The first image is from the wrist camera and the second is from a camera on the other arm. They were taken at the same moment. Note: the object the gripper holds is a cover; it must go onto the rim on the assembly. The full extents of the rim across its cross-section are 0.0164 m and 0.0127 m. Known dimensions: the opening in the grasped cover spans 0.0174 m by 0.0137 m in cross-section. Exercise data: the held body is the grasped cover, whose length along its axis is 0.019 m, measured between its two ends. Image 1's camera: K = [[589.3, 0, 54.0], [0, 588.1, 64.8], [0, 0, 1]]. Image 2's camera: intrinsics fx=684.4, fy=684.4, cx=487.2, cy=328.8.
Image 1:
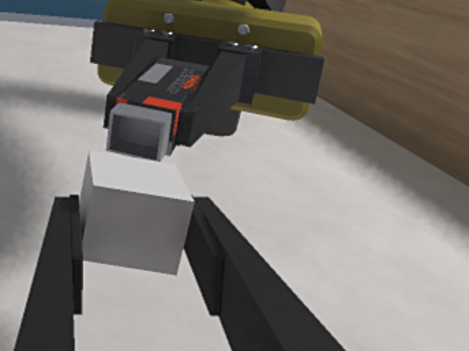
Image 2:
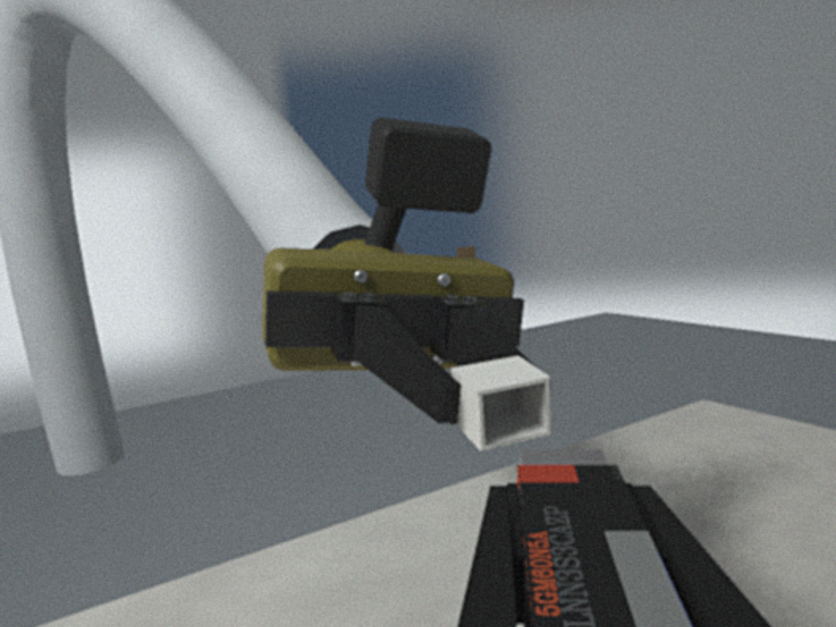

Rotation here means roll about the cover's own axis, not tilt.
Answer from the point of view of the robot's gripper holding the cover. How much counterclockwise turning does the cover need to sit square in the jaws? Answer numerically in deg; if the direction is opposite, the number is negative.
10
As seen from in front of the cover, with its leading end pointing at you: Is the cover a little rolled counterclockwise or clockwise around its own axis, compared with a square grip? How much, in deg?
Counterclockwise, 10°
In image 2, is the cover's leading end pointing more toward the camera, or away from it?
Toward
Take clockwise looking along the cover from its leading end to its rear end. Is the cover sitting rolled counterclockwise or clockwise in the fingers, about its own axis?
Counterclockwise
